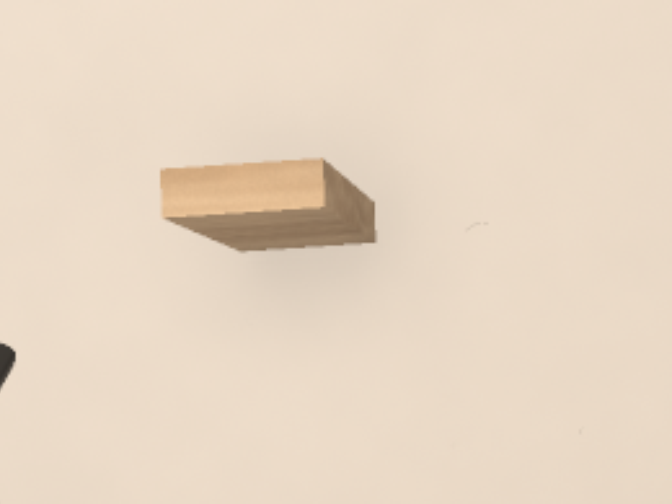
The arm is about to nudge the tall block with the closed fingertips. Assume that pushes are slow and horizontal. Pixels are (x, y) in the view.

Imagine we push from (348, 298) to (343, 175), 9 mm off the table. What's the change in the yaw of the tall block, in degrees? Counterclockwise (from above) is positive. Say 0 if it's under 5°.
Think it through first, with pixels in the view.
In the view, it goes mostly up.
The center of mass is at (278, 209). Projected to the push's height, it's at (302, 223).
The push's line passes right of the center of mass.
Pushing up, right of the center of mass, turns it counterclockwise.
Answer: 51
